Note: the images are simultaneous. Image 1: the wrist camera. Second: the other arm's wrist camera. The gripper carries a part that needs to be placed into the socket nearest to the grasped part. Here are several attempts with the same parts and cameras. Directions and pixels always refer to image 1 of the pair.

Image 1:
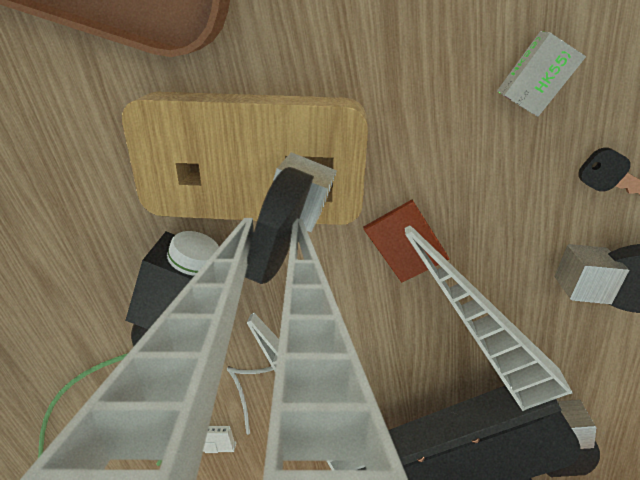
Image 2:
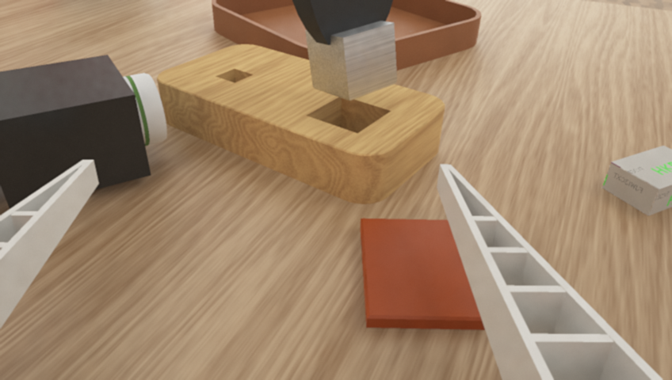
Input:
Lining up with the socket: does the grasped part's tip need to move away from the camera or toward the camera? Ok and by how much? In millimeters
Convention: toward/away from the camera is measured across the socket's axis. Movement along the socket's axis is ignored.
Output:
2.5 mm away

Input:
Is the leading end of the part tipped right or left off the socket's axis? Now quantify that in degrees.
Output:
8.6° right
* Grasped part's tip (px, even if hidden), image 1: [307, 181]
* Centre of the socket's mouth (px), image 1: [309, 179]
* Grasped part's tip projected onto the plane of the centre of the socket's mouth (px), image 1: [309, 174]
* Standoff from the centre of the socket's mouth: 9.1 mm

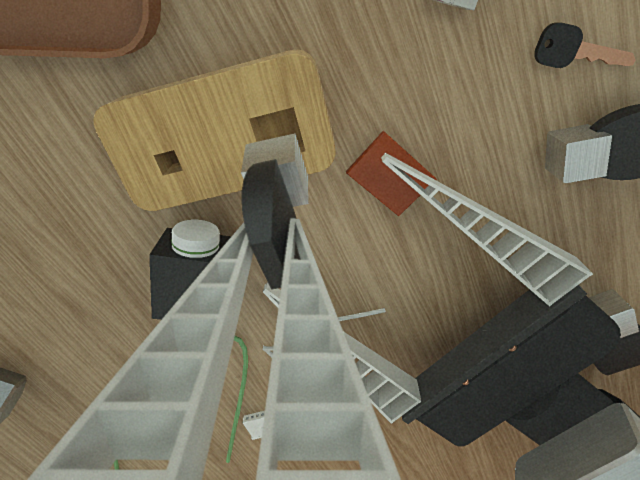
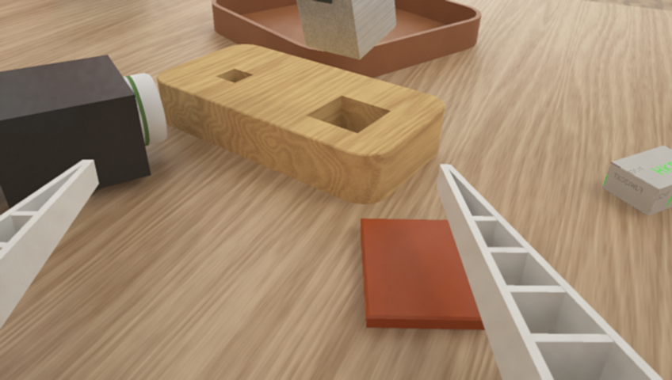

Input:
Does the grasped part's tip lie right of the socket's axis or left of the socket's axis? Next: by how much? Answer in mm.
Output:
2.5 mm right

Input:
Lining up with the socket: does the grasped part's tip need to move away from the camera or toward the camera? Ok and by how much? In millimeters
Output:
1.4 mm toward

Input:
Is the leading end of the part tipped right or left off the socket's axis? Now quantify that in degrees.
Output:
6.0° left
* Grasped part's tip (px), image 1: [277, 158]
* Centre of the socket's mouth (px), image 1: [277, 135]
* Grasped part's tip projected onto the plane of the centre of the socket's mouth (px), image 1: [282, 139]
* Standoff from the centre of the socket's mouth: 27.7 mm

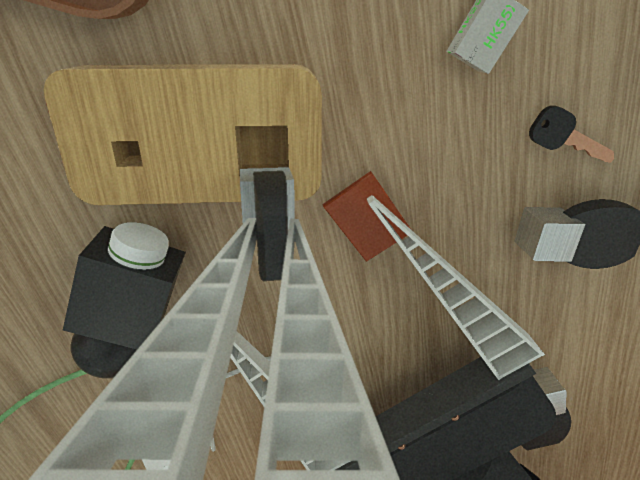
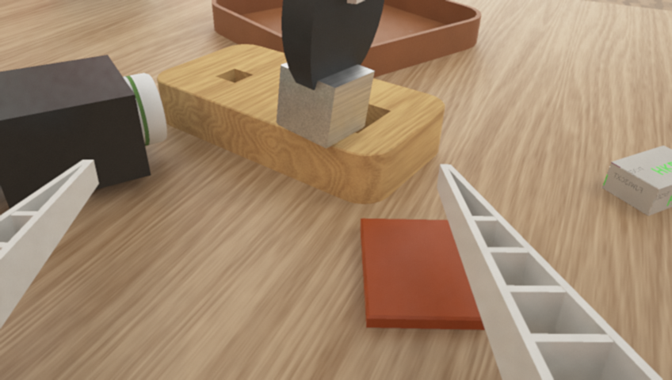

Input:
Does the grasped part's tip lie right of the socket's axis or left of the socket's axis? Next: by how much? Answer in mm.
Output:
3.3 mm right

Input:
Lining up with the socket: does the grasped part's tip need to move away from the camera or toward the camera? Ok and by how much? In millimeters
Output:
16.6 mm toward

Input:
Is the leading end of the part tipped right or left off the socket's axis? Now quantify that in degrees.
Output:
4.6° left
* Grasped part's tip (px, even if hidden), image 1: [265, 190]
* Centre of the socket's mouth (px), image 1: [262, 151]
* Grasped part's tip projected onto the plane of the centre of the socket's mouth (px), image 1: [265, 189]
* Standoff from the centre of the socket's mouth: 1.6 mm

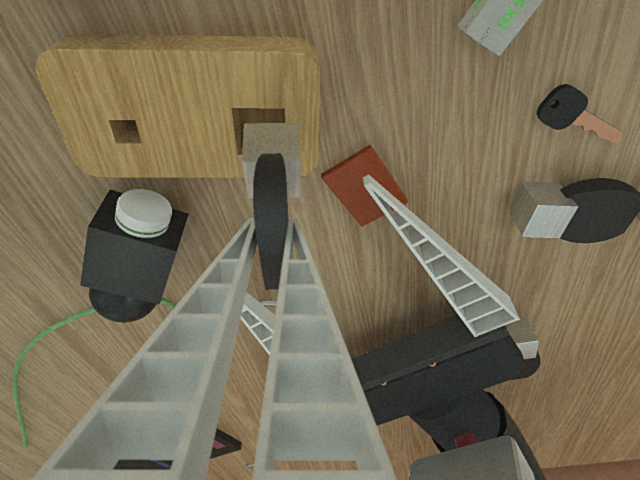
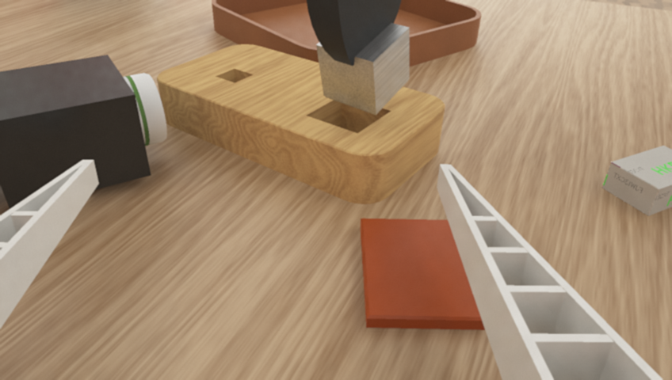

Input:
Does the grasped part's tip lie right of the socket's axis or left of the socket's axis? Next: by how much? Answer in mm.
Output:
5.6 mm right

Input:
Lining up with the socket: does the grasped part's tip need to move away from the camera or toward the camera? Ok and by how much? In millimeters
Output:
2.1 mm away

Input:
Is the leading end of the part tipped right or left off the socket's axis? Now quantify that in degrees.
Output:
4.6° left
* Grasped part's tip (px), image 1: [273, 142]
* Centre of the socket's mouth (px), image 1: [260, 132]
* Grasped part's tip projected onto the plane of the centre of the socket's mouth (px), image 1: [274, 130]
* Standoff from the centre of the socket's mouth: 10.0 mm

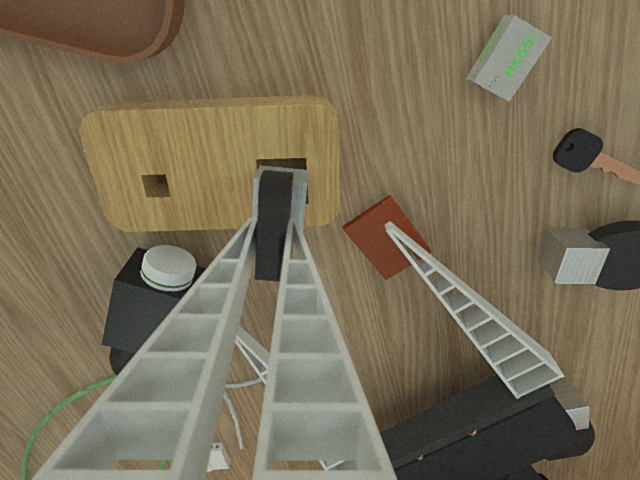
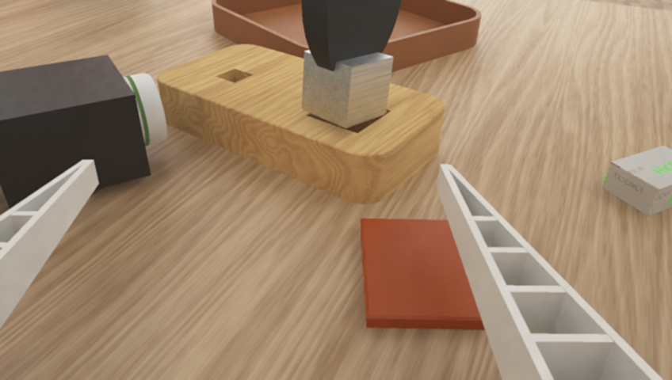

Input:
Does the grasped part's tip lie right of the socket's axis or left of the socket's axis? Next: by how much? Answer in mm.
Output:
0.7 mm right

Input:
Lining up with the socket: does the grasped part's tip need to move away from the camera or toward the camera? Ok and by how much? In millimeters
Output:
3.2 mm toward

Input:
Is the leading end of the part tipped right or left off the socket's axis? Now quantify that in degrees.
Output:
1.4° right
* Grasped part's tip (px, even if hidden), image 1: [282, 190]
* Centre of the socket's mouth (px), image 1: [282, 182]
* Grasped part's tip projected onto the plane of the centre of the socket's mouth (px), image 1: [283, 189]
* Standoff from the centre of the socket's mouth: 1.4 mm

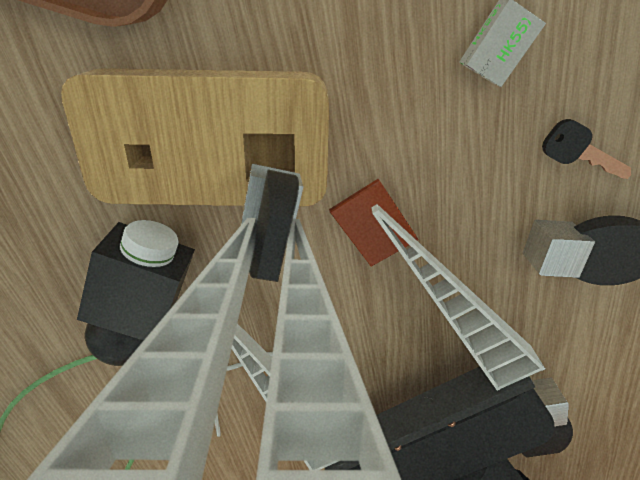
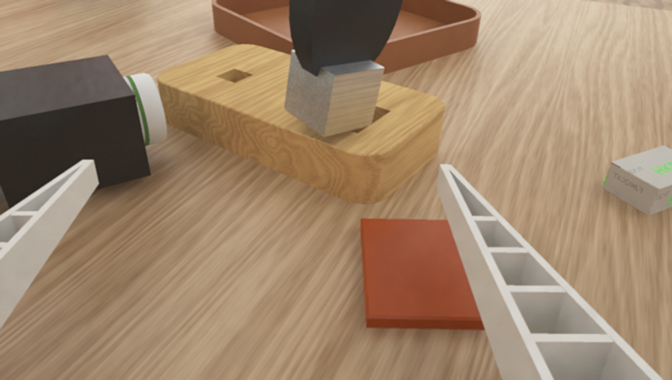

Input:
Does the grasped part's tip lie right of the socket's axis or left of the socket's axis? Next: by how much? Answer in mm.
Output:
4.2 mm right

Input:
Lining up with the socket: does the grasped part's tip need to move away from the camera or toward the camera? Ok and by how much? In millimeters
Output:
12.8 mm toward

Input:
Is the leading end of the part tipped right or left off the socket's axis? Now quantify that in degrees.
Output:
4.4° left
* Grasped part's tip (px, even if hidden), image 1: [271, 190]
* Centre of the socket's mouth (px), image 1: [269, 158]
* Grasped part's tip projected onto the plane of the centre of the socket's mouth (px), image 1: [272, 187]
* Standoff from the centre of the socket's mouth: 3.4 mm
